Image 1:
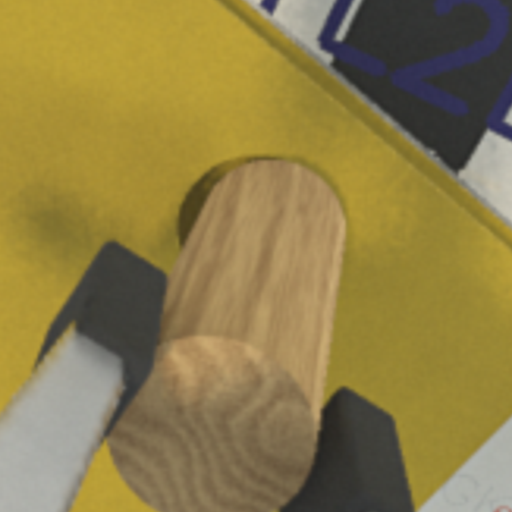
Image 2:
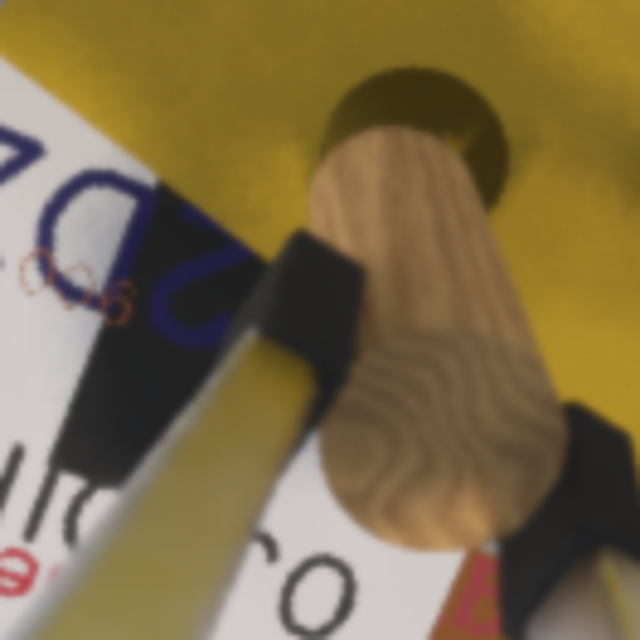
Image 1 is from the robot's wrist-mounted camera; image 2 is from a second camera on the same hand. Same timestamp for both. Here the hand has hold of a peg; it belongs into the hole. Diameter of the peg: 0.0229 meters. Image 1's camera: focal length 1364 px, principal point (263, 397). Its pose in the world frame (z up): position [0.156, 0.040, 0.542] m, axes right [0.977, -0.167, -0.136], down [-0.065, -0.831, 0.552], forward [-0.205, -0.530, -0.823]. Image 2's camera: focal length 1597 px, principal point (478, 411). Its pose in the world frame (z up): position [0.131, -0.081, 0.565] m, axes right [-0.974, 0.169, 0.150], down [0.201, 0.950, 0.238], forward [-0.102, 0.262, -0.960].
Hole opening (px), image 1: (255, 233)
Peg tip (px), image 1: (272, 231)
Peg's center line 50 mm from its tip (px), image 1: (236, 349)
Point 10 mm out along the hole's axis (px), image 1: (255, 251)
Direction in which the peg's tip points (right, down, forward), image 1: [0.10, -0.41, 0.91]
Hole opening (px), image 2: (414, 161)
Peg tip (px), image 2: (392, 211)
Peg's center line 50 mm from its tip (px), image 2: (422, 346)
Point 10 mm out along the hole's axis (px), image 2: (412, 180)
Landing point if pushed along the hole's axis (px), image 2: (396, 187)
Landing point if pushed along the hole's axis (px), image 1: (271, 211)

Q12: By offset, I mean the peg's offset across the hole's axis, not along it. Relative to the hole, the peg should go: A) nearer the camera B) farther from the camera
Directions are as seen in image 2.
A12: A

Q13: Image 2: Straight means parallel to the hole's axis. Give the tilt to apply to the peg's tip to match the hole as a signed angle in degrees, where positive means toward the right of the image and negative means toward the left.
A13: +6°
